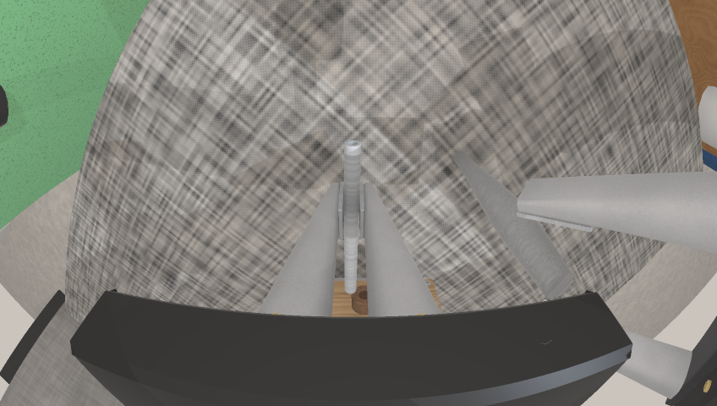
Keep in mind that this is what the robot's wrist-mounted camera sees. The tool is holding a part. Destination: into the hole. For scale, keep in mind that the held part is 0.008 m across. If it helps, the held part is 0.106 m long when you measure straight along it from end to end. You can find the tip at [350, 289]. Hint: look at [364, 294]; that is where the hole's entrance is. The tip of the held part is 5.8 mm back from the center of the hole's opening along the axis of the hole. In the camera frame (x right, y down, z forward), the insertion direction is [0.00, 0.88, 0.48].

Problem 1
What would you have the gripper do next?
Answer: Tilt the part's tail end 6° farther from the camera, pivoting on its tip. Shift the part 10.0 mm right and 0.8 mm farther from the camera. Then slide it straight in.
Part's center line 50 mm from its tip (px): [351, 234]
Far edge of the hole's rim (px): [364, 290]
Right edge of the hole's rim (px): [370, 294]
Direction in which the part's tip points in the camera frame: [-0.02, 0.83, 0.56]
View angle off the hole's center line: 43°
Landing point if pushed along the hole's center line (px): [350, 295]
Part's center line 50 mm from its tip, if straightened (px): [349, 229]
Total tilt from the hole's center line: 6°
